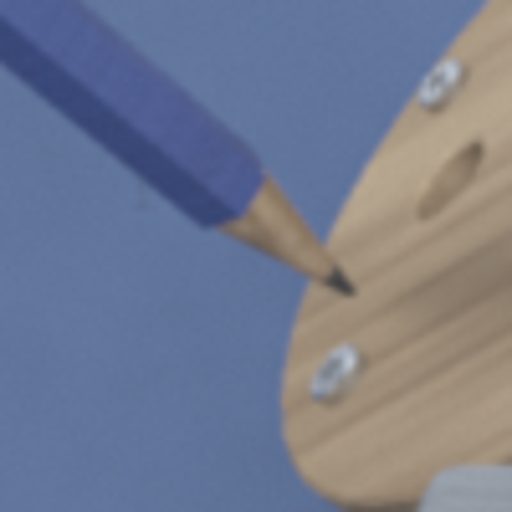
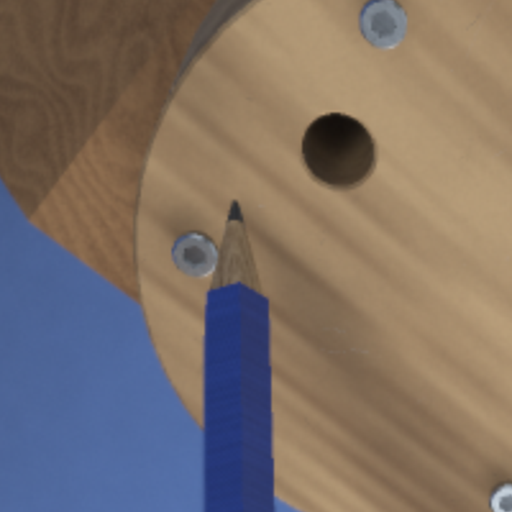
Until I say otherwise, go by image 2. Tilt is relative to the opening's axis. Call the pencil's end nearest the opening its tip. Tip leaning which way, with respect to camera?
Toward the camera.
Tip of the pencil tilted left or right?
Left
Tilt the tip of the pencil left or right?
Right
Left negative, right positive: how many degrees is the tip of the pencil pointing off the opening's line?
-8°
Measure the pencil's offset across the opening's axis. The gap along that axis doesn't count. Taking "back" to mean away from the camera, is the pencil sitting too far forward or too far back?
too far back
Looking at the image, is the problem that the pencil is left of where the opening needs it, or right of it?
It's left of it.
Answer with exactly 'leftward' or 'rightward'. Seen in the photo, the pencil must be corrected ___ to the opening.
rightward
